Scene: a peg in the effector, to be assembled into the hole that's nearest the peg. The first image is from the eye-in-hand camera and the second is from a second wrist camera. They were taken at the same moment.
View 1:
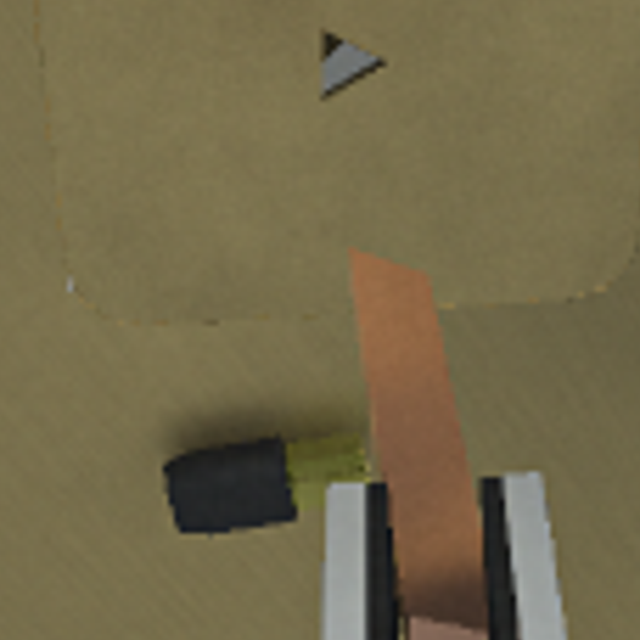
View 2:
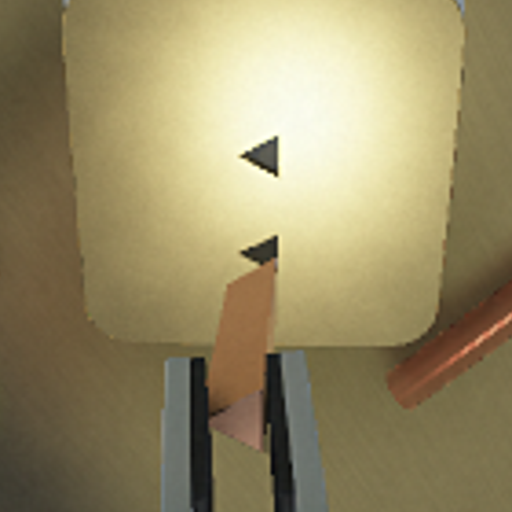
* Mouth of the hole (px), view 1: [344, 65]
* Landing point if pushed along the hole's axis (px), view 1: [345, 84]
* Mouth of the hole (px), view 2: [265, 156]
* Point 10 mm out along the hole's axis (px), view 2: [264, 174]
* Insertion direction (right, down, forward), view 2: [0.04, -0.45, 0.89]
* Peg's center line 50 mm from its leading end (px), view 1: [432, 603]
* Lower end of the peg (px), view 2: [259, 283]
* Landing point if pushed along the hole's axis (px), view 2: [265, 144]
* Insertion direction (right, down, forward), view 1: [-0.11, -0.44, 0.89]
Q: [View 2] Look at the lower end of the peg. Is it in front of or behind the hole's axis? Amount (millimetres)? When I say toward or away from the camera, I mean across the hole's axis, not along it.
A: In front, 3.3 mm
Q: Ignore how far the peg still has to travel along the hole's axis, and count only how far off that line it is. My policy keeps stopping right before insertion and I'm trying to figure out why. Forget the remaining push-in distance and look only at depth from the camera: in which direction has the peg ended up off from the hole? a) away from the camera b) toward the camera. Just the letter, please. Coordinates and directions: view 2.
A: b
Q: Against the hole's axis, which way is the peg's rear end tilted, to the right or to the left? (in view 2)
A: Left
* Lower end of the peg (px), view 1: [376, 277]
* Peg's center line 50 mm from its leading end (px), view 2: [243, 406]
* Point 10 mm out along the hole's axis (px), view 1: [348, 89]
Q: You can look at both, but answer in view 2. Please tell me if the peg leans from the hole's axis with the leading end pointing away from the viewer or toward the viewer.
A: Away
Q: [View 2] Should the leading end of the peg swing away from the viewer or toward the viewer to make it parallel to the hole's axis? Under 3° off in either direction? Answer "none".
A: Toward
